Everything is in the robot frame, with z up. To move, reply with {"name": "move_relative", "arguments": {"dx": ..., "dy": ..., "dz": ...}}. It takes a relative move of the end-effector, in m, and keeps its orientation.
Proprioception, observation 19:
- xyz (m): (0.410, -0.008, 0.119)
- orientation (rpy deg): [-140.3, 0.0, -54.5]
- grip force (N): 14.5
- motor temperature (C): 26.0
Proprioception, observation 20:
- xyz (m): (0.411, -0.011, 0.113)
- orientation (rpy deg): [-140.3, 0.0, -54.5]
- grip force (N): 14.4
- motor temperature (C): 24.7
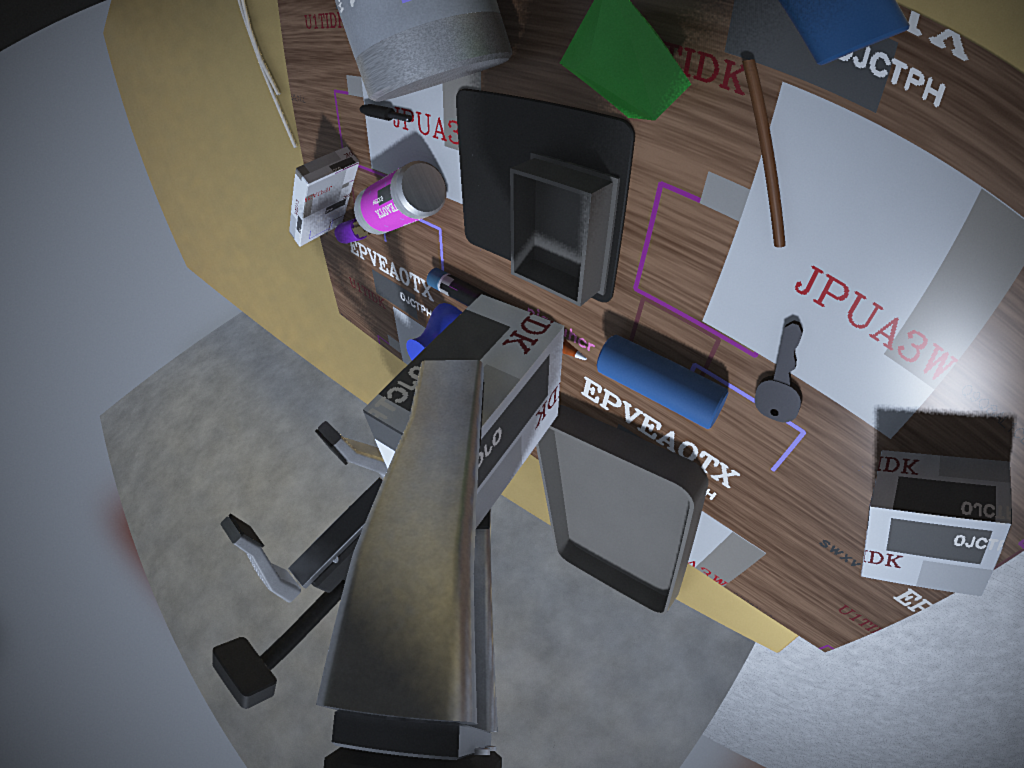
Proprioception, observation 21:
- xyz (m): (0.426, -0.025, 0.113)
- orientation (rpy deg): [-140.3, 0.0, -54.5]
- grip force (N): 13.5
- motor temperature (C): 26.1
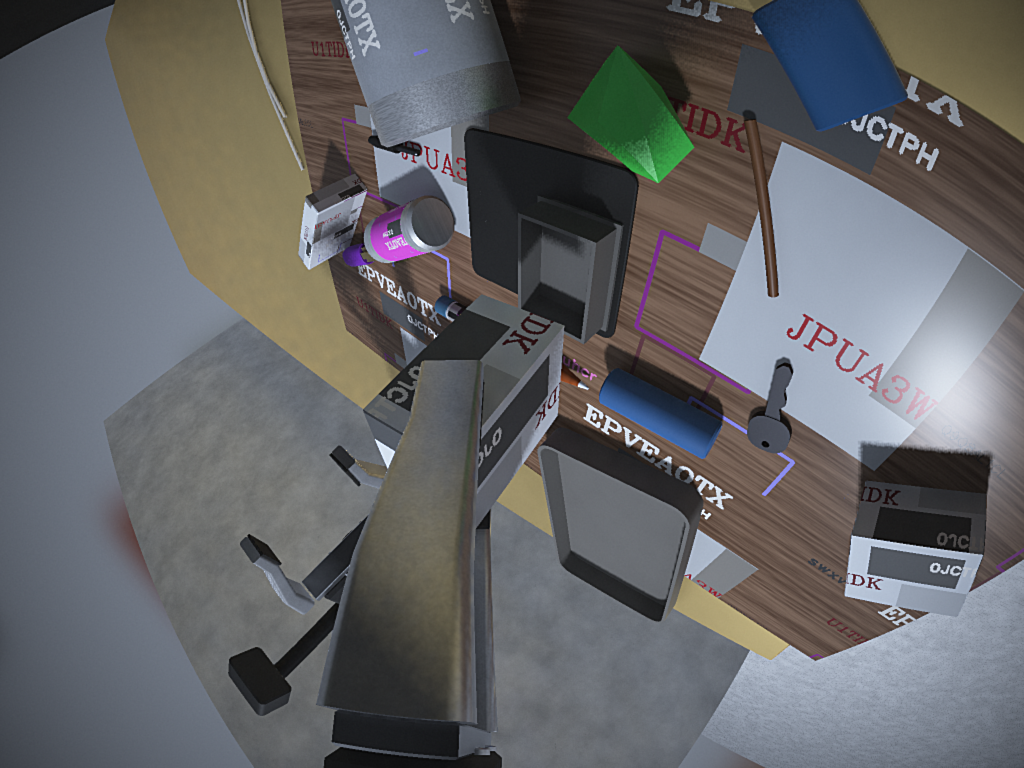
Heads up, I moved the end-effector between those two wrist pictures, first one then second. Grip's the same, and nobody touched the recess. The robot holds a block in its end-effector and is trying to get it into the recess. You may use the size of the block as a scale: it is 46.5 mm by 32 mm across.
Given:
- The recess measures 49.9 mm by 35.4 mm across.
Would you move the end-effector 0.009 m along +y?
{"name": "move_relative", "arguments": {"dx": 0.000, "dy": 0.009, "dz": 0.000}}

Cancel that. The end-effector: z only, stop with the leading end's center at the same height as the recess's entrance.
{"name": "move_relative", "arguments": {"dx": 0.000, "dy": 0.000, "dz": -0.045}}

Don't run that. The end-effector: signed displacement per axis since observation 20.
(0.015, -0.014, 0.000)
